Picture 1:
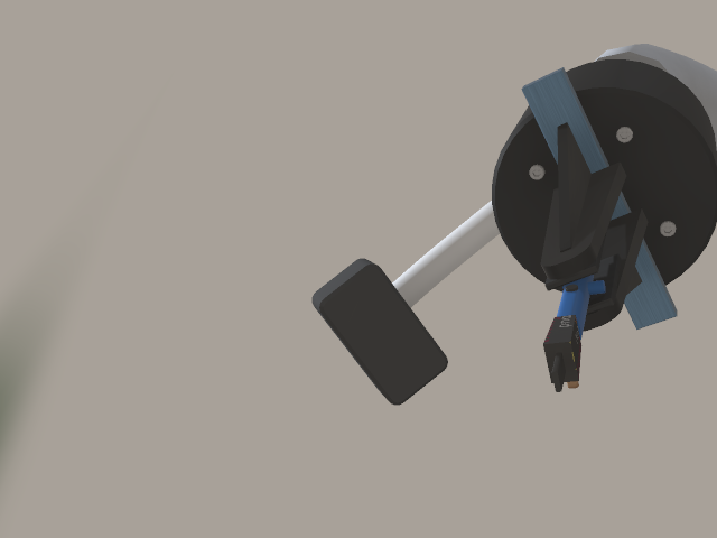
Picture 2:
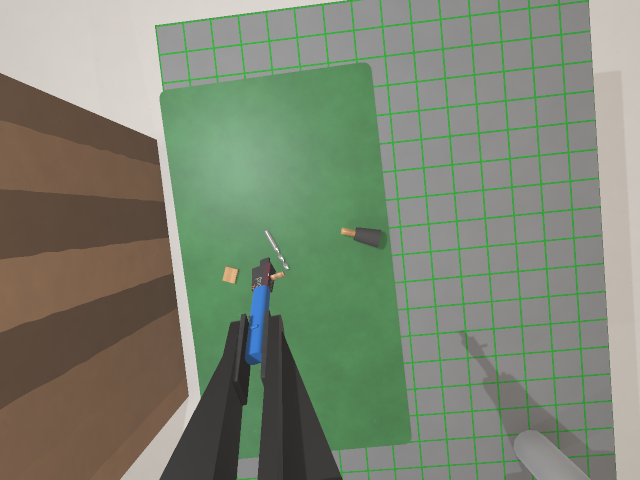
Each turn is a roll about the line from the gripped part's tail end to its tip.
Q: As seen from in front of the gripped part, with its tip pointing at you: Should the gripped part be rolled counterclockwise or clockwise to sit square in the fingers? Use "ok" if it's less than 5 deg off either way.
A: counterclockwise
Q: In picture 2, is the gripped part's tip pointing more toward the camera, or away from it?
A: away
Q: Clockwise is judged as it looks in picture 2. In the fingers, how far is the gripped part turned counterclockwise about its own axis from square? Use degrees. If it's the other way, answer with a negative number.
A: 14.1
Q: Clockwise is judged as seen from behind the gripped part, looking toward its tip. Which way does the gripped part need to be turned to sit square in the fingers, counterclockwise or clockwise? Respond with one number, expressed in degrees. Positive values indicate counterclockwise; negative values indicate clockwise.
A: -14.1
